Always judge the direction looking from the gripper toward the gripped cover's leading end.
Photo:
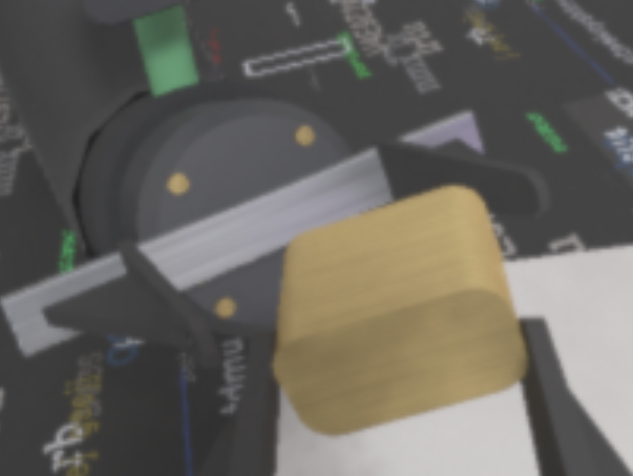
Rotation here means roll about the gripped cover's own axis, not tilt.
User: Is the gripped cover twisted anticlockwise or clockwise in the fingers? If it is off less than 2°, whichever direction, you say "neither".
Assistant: Anticlockwise
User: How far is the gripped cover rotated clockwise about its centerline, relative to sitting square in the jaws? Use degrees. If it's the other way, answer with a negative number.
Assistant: -18
